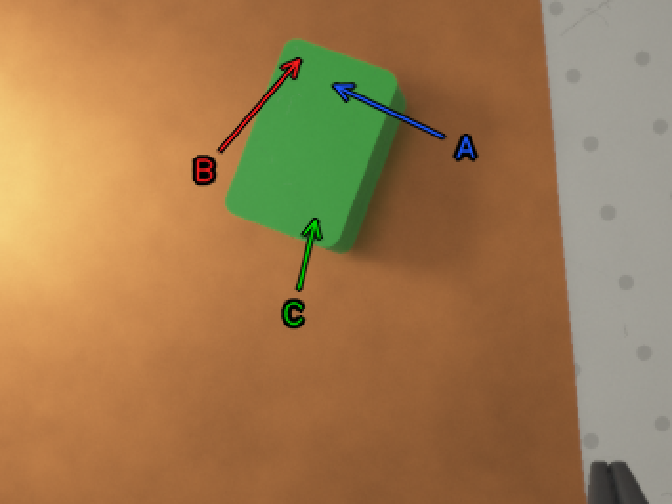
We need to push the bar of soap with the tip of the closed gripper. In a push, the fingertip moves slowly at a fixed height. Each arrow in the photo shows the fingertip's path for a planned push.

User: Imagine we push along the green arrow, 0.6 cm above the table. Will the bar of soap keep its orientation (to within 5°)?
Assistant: Yes
